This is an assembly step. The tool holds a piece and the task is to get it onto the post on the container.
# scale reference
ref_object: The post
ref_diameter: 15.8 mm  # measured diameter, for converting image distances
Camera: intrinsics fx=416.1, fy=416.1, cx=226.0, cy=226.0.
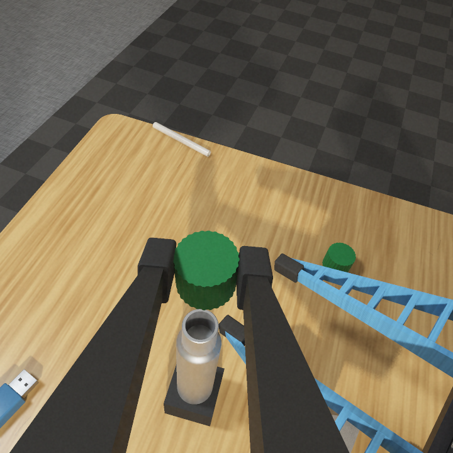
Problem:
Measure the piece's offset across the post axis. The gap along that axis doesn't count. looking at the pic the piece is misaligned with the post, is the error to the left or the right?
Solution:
to the right

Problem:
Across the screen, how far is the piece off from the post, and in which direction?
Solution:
1 mm to the right

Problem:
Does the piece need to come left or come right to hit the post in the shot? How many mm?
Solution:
Left, 1 mm

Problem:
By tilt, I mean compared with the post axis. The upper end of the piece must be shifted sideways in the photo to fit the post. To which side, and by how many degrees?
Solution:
Right, 3°

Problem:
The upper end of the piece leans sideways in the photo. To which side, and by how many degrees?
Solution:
Left, 3°

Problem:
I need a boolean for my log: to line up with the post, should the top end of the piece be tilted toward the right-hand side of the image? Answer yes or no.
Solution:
yes
